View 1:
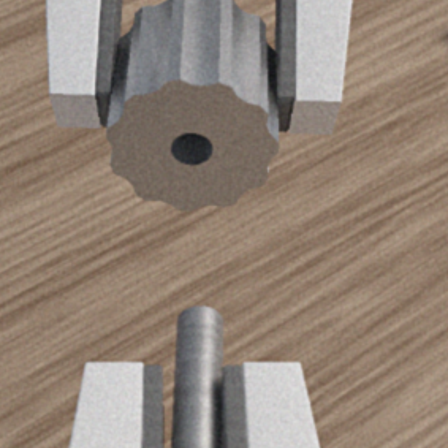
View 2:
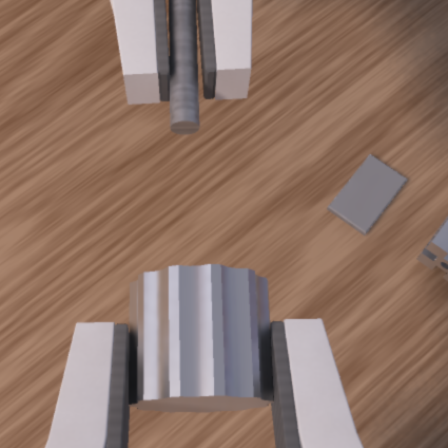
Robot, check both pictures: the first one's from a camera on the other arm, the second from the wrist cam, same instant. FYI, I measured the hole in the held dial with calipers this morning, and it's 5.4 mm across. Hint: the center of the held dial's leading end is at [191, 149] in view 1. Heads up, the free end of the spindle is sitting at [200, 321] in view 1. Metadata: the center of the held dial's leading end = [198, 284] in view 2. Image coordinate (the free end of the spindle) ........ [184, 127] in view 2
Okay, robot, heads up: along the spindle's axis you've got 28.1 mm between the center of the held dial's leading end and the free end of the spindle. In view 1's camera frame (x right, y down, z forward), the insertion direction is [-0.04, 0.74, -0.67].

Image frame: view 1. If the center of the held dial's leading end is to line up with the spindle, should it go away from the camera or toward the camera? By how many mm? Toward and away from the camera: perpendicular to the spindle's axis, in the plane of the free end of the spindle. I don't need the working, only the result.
away, 0.4 mm

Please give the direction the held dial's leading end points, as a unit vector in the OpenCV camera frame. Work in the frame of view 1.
[-0.04, 0.74, -0.67]

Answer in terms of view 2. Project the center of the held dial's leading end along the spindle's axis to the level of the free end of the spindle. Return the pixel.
[194, 126]

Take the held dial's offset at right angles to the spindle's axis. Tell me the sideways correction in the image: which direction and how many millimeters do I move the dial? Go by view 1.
Right, 1.7 mm

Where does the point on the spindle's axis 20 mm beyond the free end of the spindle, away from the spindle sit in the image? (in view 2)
[187, 237]

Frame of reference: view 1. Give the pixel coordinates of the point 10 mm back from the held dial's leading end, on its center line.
[194, 99]

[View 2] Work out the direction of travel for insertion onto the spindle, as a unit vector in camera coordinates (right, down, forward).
[-0.02, -0.95, 0.32]

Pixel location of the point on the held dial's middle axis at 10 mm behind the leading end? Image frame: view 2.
[200, 346]

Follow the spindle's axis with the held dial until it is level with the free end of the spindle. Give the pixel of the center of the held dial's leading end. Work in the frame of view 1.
[184, 318]

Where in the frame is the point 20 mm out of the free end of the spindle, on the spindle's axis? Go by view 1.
[203, 195]
